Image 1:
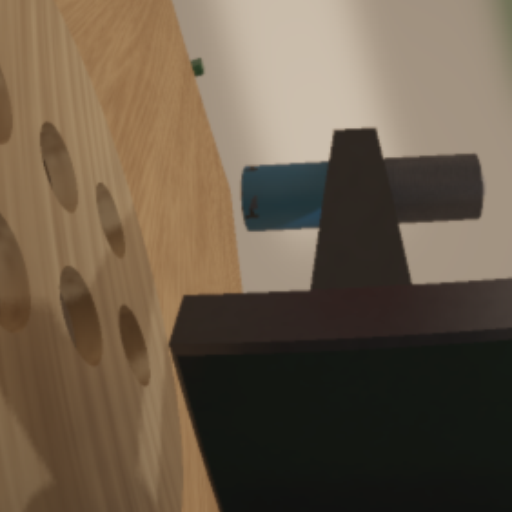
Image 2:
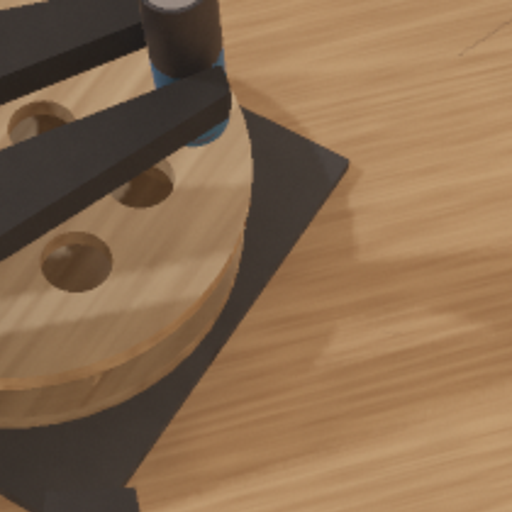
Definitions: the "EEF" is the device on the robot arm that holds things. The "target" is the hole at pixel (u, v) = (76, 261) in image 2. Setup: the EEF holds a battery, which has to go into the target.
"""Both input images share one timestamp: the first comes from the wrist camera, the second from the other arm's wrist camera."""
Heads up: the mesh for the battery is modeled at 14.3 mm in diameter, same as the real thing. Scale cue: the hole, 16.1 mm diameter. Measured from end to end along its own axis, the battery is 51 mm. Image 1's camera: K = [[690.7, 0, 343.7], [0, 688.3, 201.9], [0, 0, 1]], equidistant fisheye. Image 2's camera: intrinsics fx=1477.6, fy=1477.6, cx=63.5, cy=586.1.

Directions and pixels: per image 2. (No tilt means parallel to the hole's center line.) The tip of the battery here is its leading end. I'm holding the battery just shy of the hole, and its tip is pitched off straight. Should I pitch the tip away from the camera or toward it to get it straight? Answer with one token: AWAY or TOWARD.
TOWARD
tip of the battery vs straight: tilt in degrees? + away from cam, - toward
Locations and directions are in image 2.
+12°
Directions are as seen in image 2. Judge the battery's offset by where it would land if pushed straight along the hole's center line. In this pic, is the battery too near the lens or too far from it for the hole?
Too far
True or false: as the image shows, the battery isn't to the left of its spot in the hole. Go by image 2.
True
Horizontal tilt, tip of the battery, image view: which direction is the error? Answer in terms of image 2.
Right
